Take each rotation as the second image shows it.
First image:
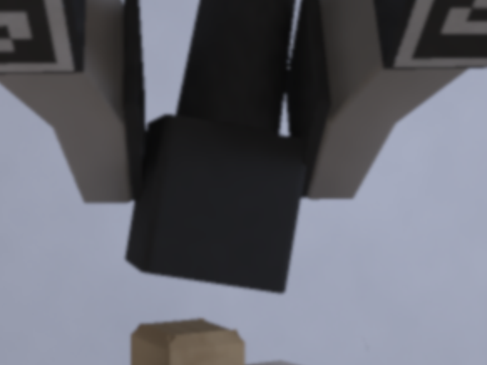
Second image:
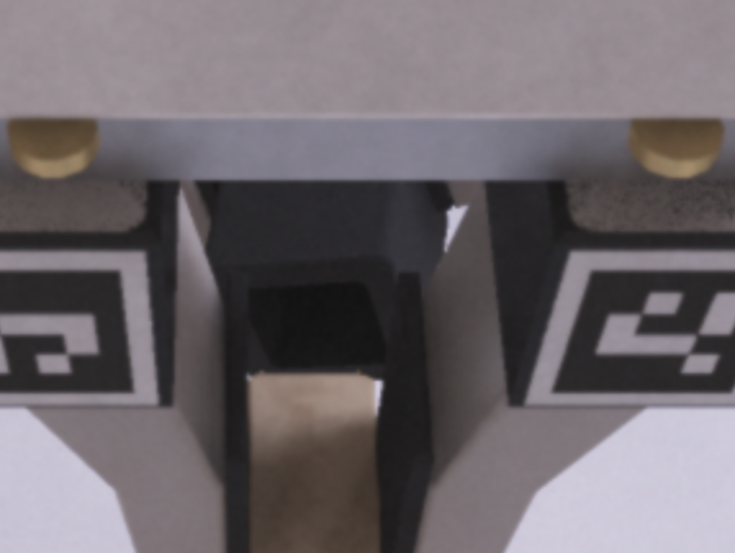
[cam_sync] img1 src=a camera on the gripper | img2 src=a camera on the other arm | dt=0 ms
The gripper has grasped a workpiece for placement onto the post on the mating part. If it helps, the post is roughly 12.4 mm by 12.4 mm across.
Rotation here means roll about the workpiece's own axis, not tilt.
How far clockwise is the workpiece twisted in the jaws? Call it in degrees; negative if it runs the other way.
9
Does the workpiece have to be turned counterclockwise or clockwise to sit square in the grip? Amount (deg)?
Counterclockwise, 9°
